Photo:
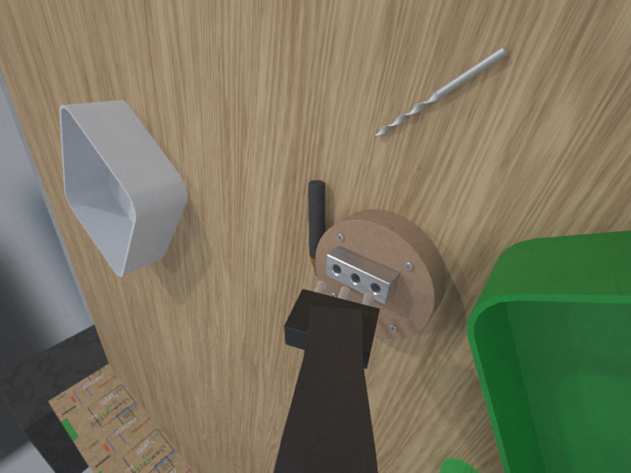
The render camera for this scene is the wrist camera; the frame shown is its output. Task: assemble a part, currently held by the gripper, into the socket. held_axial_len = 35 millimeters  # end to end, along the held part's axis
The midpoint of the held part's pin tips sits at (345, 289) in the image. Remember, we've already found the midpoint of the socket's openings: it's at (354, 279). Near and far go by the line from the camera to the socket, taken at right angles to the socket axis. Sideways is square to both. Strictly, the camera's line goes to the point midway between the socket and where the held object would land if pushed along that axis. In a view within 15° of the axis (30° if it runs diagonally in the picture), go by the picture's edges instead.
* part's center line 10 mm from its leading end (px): (340, 304)
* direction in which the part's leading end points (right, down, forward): [0.31, -0.57, 0.76]
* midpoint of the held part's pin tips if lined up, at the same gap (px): (342, 290)
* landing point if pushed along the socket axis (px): (357, 278)
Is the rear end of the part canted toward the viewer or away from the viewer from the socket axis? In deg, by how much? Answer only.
toward, 4°
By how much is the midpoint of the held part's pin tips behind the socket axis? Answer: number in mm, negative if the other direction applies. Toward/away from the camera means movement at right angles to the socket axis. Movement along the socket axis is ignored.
-1.6
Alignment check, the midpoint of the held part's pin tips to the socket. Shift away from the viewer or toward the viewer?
away
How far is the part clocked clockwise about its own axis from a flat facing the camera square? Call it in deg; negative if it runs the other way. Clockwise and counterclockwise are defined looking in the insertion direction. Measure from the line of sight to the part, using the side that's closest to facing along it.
-9
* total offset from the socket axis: 1.8 mm
